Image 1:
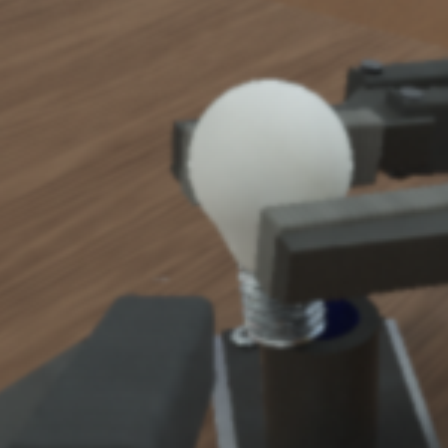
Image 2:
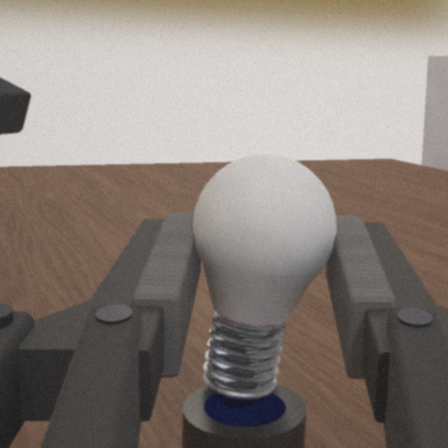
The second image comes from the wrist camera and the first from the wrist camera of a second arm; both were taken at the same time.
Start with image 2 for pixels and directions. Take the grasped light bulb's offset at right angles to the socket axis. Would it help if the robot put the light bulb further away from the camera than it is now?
No

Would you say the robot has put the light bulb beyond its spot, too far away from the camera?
Yes

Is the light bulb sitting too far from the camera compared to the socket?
Yes

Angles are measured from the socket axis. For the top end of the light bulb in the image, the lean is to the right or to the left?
right

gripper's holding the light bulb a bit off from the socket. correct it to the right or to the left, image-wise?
to the right

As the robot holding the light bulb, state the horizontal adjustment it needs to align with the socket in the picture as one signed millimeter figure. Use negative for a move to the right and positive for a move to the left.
-1.3 mm
